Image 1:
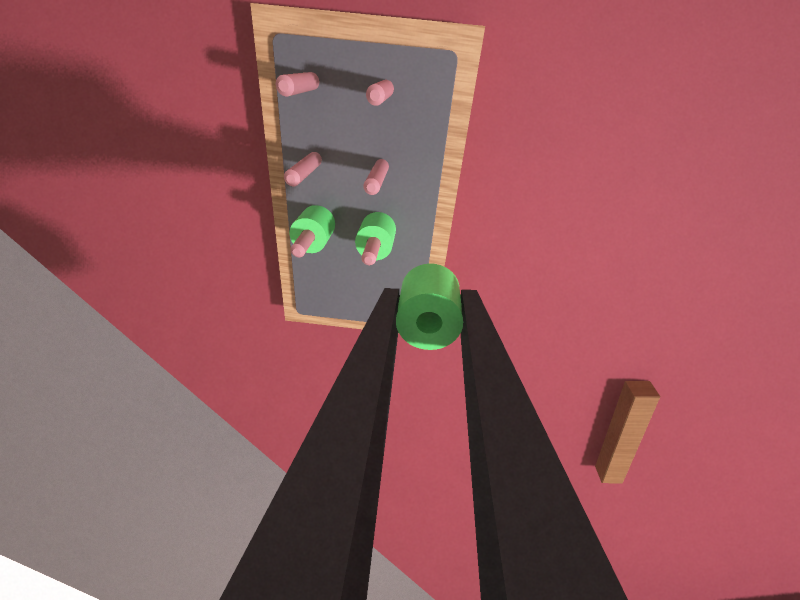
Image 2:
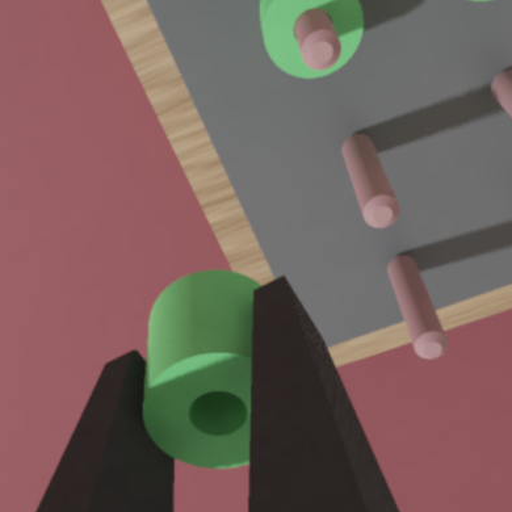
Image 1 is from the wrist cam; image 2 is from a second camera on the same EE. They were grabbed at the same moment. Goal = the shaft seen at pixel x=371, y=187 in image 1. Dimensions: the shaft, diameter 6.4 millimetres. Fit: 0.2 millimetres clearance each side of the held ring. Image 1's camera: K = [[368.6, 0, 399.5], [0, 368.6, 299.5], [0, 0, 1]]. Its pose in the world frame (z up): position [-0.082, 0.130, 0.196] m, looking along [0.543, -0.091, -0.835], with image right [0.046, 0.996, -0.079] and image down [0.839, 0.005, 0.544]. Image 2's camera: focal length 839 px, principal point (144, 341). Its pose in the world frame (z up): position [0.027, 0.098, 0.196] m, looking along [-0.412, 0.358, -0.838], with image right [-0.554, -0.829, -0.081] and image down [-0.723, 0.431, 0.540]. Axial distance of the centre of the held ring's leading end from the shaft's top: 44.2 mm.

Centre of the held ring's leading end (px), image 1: (430, 289)
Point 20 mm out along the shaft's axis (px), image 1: (362, 205)
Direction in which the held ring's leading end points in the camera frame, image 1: [0.09, -0.50, 0.86]
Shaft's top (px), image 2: (382, 215)
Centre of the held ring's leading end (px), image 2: (214, 325)
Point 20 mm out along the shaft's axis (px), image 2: (402, 267)
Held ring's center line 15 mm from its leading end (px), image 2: (217, 395)
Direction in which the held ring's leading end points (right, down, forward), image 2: [0.05, -0.58, 0.82]
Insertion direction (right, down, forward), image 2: [0.08, -0.54, 0.84]
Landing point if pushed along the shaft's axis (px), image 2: (217, 195)
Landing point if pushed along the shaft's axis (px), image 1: (431, 232)

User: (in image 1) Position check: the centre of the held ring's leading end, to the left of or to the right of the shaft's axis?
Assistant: Right

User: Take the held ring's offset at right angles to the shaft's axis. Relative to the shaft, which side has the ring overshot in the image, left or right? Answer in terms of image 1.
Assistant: Right

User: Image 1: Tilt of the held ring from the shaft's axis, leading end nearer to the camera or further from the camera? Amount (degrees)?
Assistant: Further, 3 degrees

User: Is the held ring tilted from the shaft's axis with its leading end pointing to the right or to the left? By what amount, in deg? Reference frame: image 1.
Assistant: Right, 1 degree

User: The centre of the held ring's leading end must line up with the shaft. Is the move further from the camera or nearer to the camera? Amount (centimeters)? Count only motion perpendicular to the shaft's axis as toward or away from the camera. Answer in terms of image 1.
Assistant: Nearer, 1.24 cm

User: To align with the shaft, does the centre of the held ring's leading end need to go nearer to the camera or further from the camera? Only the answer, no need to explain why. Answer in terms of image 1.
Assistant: Nearer

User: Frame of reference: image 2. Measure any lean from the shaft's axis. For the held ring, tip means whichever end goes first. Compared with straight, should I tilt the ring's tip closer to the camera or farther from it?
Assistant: Farther from the camera.
